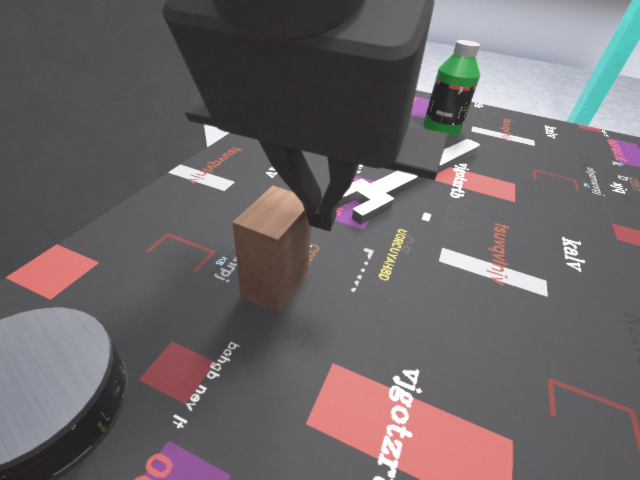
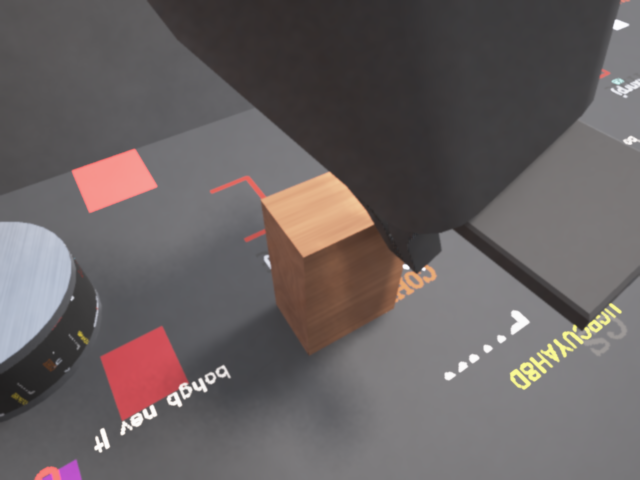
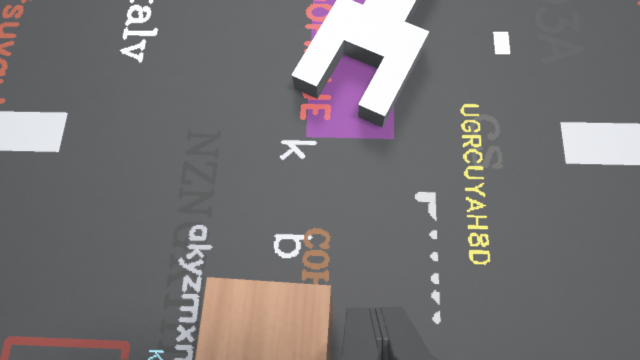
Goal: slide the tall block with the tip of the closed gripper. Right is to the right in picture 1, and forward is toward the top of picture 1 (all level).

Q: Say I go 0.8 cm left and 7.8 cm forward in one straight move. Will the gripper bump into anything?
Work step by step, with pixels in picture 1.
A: Path of the gripper's tip: (323, 220) to (312, 162)
Height above the table: 6.5 cm to 6.5 cm
After 0.9 cm, a finger hits the tall block at (313, 199).
Answer: Yes
